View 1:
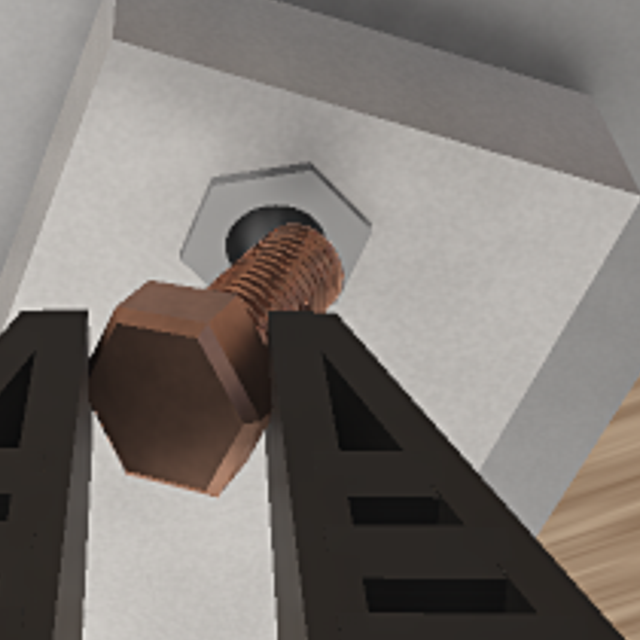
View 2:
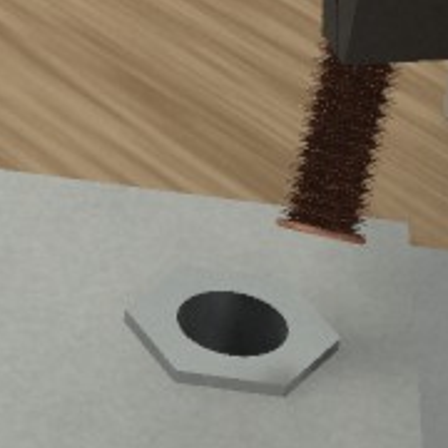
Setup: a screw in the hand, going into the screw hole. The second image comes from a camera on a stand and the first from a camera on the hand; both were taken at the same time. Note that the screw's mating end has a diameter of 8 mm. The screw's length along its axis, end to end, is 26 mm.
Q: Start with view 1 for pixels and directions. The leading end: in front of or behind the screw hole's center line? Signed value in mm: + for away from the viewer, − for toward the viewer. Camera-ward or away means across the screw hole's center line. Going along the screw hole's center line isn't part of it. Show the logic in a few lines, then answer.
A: View 1: leading end at [301, 266], screw hole at [275, 246]
View 2: leading end at [319, 235], screw hole at [232, 323]
Let g be the gap along the axis, d the offset away from view 1's camera, and s the offset to the right in view 1
s ≈ 2.1 mm
In view 1 it looks 1.9 mm out along the axis: 0.64 g + 0.77 d - 0.01 s = 1.9
In view 2 it looks 8.6 mm out along the axis: 0.82 g - 0.29 d - 0.49 s = 8.6
Solving: g = 9.8 mm, d = -5.6 mm
=> -5.6
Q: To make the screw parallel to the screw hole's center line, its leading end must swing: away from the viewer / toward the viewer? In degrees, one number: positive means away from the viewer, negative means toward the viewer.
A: -20
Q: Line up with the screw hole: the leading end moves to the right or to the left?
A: Left
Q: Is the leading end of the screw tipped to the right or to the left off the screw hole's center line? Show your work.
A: Leading end at [301, 266]
20 mm back along its center line: [198, 368]
If it were straight, that would be at [326, 454]
The difference has a component of 116.7 px to the left
At about 13.81 px/mm, that's 116.7 / 13.81 = 8.5 mm
Its rear end leans asin(8.5 / 20) = 25° that way, so its leading end points to the right
=> Right
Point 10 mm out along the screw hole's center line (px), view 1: [283, 322]
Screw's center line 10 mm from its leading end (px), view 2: [345, 118]
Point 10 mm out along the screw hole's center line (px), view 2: [249, 226]
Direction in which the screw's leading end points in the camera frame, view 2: [-0.22, 0.98, 0.01]
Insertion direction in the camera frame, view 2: [-0.05, 0.86, 0.51]
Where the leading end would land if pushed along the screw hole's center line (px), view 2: [302, 328]
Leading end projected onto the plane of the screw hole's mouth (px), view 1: [292, 196]
